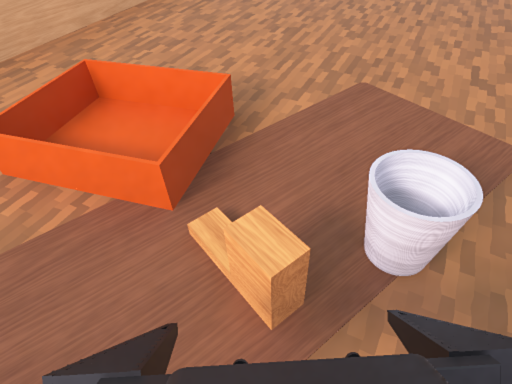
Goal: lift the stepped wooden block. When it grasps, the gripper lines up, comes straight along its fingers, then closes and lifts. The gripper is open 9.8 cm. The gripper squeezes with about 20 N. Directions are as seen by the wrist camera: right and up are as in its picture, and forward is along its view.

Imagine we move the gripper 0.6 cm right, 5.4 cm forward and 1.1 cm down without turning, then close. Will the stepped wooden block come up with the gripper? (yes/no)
no

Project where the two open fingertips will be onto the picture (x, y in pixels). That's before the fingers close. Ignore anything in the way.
(207, 311) and (363, 302)

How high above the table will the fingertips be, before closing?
3.0 cm

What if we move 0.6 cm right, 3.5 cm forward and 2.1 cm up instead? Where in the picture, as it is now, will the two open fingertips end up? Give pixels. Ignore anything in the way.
(202, 266) and (373, 256)

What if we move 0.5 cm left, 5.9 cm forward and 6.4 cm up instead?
(191, 191) and (343, 183)

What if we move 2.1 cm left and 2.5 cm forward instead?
(149, 309) and (330, 298)

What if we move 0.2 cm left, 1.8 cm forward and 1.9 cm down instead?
(181, 351) and (369, 340)
